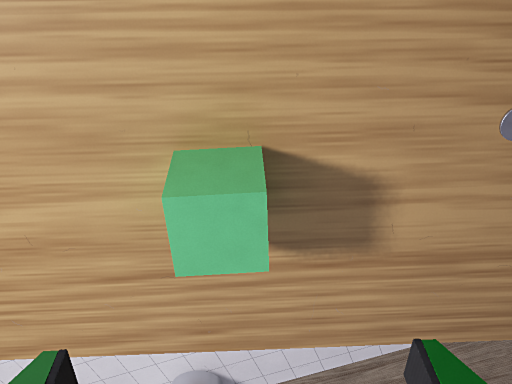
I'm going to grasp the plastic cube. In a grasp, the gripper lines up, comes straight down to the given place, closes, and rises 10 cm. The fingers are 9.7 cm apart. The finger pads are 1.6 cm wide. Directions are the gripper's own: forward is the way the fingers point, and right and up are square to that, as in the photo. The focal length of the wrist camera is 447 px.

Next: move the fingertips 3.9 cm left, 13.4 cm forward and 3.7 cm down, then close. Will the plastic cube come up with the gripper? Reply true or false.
false
